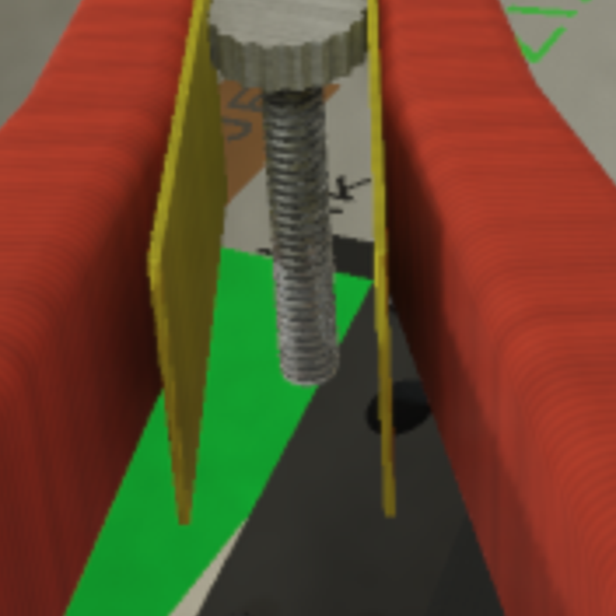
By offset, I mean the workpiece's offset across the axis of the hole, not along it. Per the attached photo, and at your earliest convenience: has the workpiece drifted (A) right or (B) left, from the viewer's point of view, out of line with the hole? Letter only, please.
B
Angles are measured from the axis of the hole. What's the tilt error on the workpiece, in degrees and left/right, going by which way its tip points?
17° left
